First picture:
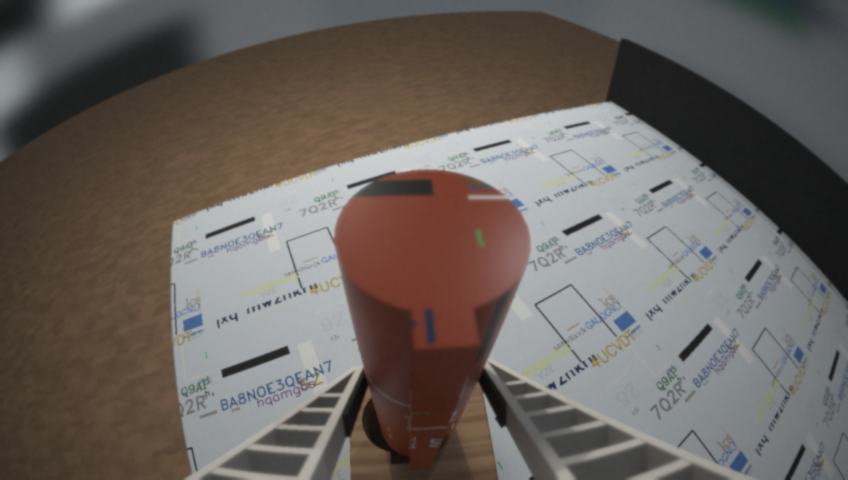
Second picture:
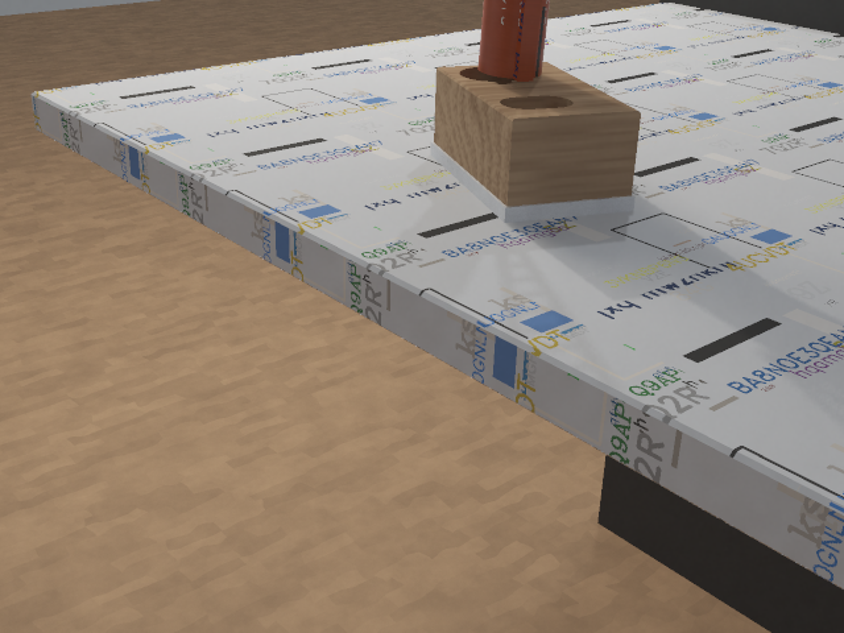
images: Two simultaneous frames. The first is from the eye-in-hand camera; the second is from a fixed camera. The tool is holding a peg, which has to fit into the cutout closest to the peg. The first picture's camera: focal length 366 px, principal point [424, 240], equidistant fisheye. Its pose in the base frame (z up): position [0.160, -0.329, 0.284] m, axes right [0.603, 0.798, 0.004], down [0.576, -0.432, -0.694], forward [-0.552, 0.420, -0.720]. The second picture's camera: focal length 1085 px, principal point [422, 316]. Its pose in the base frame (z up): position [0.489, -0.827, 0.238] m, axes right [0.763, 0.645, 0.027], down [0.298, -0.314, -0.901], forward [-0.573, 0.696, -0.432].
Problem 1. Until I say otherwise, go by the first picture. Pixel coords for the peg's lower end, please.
[417, 423]
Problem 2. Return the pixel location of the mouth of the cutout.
[397, 418]
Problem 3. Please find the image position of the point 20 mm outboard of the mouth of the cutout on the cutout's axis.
[395, 407]
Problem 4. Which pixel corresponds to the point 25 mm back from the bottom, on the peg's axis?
[418, 410]
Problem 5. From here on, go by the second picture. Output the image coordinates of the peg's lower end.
[509, 70]
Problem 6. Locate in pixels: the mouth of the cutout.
[491, 74]
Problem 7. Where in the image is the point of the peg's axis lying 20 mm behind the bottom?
[513, 36]
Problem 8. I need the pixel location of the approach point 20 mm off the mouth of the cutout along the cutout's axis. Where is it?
[493, 40]
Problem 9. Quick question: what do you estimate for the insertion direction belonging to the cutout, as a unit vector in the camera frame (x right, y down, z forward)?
[-0.03, 0.90, 0.43]
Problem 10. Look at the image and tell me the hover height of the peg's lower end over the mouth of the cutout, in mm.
2.4 mm
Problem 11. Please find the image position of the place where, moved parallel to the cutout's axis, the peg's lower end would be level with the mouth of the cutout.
[509, 74]
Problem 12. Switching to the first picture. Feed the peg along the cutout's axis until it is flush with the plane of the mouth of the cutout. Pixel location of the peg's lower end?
[417, 424]
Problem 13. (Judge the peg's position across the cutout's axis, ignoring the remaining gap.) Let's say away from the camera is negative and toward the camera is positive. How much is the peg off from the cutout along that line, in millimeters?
+4.4 mm
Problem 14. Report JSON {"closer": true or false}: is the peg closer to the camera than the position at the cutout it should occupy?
{"closer": true}
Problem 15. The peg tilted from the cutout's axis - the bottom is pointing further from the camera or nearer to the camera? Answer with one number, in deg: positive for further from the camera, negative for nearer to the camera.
1.1
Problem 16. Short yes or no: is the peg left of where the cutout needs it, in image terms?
No
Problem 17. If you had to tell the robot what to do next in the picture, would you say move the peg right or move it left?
I'd say move it left.
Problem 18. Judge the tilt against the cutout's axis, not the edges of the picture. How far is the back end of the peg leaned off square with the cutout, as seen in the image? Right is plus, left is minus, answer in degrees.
1.8°
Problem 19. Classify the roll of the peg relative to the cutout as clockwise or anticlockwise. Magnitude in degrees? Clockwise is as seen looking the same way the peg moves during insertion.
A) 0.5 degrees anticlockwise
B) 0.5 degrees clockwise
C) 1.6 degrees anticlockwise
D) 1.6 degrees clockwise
D
